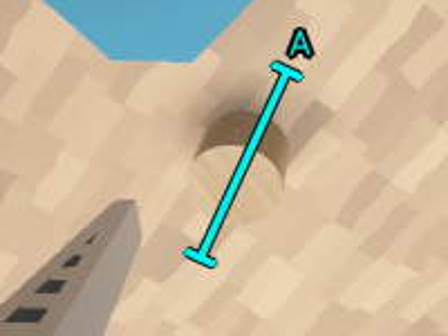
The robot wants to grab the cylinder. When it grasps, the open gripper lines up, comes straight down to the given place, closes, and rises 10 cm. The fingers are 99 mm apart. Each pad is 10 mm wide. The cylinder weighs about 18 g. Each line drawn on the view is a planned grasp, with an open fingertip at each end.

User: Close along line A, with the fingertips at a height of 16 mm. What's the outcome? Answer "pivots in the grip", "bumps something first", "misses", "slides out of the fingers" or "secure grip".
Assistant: secure grip
